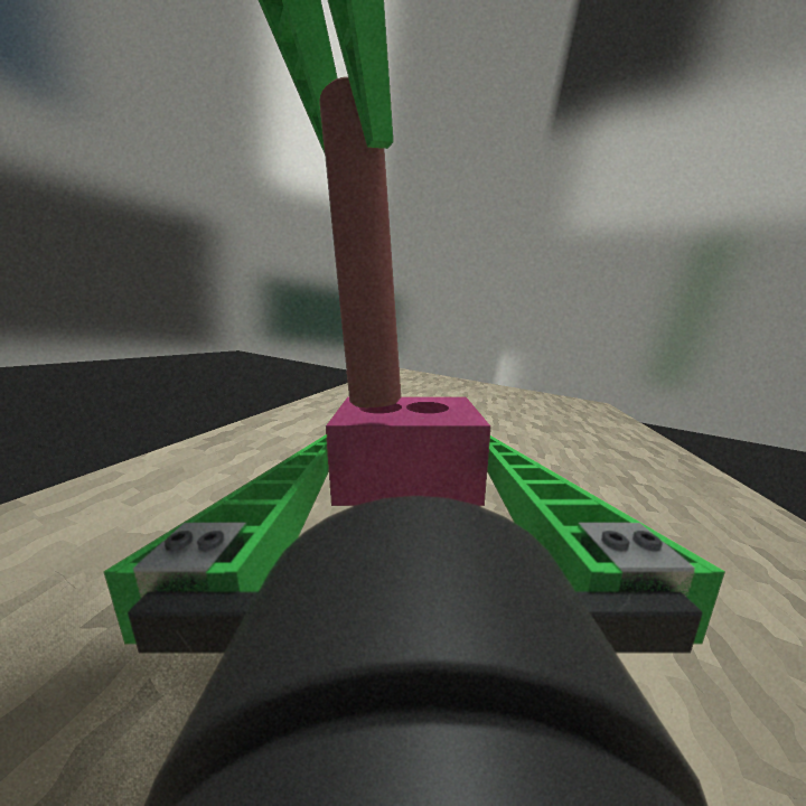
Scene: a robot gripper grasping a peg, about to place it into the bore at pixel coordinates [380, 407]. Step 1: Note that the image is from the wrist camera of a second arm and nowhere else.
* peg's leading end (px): [375, 403]
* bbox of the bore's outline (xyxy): [359, 401, 401, 413]
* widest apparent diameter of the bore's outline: 43 px
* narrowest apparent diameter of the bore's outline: 12 px
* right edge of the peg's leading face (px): [397, 401]
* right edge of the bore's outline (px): [401, 406]
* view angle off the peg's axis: 80°
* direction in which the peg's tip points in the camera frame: [0.07, 0.98, 0.18]
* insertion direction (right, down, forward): [0.00, 0.96, 0.26]
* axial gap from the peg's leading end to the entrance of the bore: 12.3 mm
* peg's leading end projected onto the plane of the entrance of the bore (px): [376, 428]
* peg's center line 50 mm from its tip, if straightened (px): [373, 285]
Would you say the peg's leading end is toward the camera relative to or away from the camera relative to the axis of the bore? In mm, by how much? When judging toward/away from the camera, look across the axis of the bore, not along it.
Unclear from this view: probably between 42.0 mm toward and 32.0 mm toward. I'd look again from closer, or from another side.
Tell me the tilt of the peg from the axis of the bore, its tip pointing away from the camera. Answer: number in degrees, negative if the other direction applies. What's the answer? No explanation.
-5
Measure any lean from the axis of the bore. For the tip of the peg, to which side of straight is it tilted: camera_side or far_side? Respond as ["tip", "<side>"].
["tip", "camera_side"]
